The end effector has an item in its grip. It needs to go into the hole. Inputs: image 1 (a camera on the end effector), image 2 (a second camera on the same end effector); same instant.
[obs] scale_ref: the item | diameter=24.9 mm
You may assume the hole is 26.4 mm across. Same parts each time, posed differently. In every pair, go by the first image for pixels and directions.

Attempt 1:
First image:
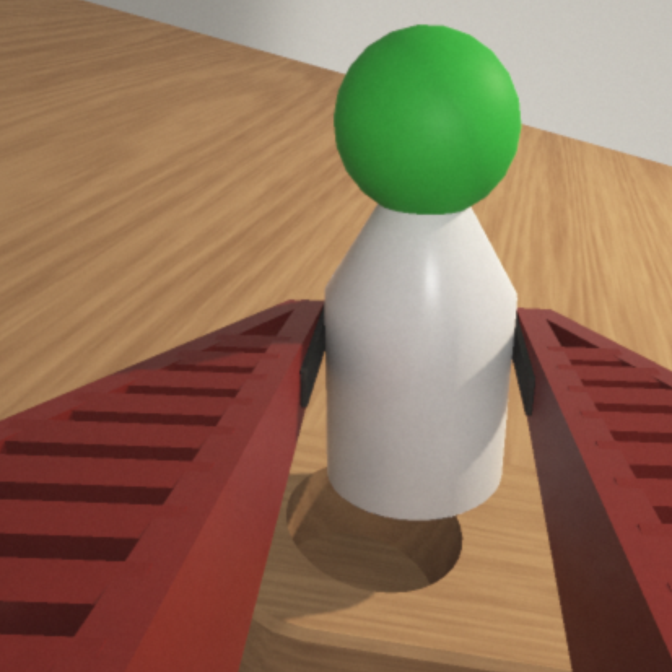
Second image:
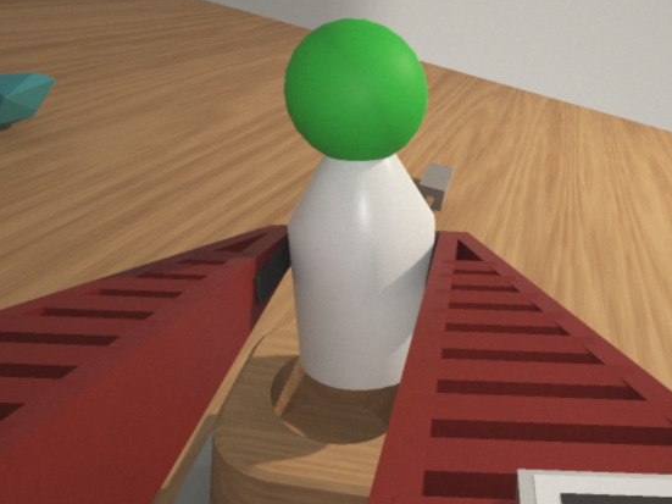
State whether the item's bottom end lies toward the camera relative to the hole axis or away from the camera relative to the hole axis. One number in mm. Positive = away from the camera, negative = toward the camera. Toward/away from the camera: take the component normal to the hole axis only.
1.9
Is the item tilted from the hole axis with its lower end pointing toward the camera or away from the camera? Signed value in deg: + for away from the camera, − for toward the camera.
-3
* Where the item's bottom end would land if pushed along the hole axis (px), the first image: (399, 518)
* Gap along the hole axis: 9.7 mm

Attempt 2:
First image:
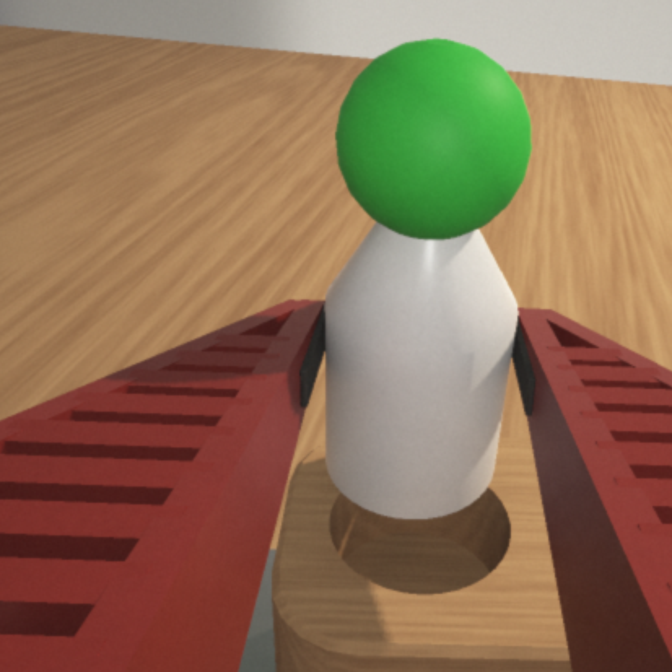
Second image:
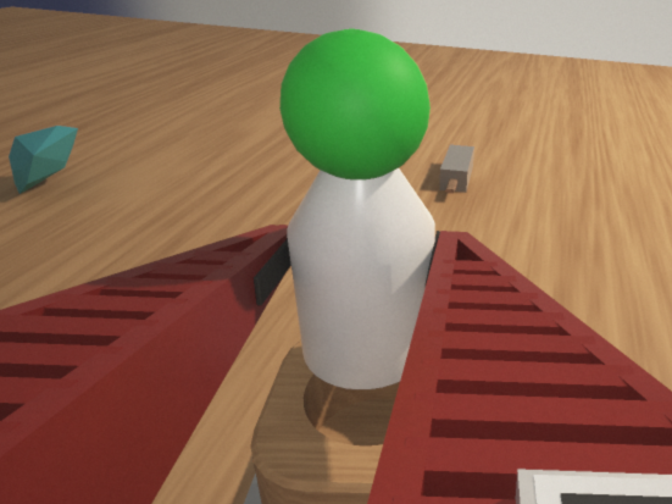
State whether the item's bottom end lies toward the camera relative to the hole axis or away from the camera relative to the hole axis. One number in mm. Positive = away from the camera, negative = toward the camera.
6.1
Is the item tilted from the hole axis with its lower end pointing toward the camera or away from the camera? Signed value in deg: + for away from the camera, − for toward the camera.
3
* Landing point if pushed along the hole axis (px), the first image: (408, 490)
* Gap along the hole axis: 6.4 mm

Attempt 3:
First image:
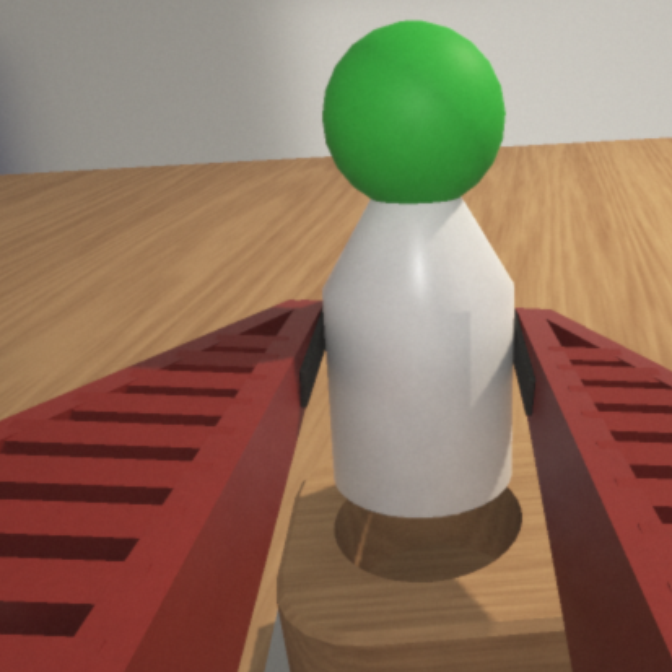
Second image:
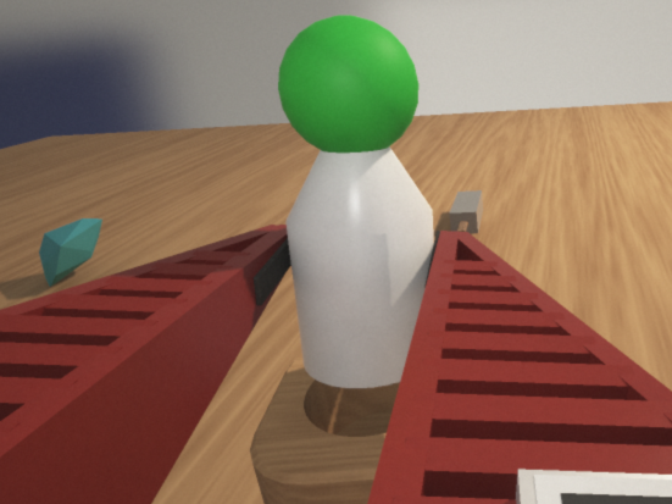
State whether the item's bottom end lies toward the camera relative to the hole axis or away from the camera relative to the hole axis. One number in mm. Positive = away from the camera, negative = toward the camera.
2.7
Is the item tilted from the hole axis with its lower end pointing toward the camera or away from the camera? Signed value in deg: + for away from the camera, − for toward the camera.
-5
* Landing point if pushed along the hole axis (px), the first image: (425, 505)
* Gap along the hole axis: 5.6 mm

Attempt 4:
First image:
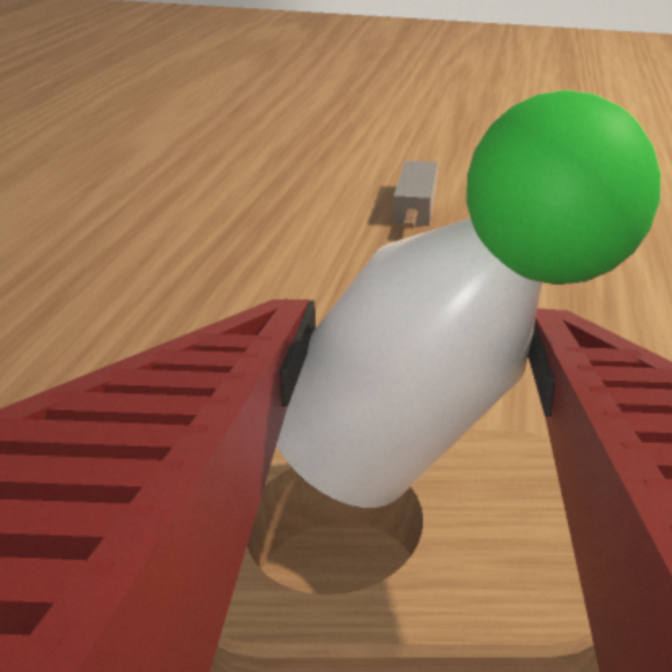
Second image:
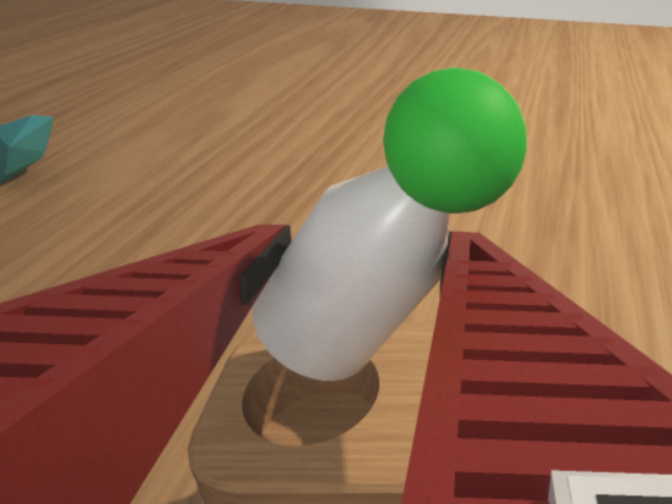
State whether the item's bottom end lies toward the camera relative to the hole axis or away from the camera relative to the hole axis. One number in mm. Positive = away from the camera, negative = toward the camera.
5.2
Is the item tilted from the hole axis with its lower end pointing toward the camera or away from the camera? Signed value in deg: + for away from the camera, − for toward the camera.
6
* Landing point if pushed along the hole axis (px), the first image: (342, 492)
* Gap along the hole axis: 11.8 mm
